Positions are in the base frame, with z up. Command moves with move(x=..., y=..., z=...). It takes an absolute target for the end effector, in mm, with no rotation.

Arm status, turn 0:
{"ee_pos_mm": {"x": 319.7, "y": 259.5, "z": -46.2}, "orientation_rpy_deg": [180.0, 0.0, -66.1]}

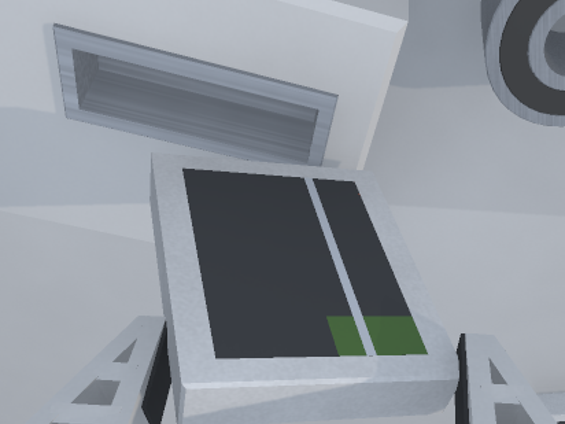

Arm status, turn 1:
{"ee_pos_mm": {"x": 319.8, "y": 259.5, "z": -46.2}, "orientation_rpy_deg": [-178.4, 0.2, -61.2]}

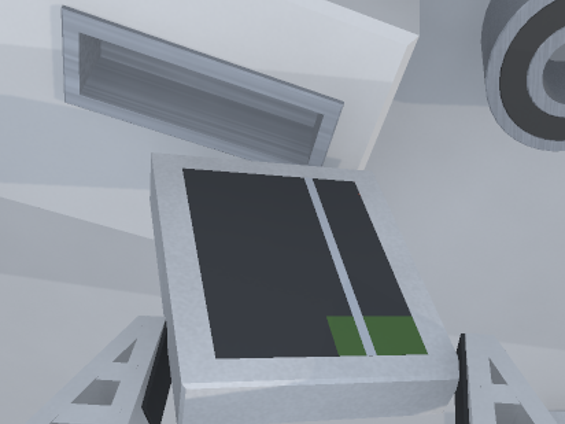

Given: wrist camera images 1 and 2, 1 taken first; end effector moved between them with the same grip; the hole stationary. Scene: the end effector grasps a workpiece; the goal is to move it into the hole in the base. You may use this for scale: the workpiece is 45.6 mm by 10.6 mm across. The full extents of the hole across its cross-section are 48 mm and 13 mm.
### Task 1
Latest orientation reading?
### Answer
[-178.4, 0.2, -61.2]
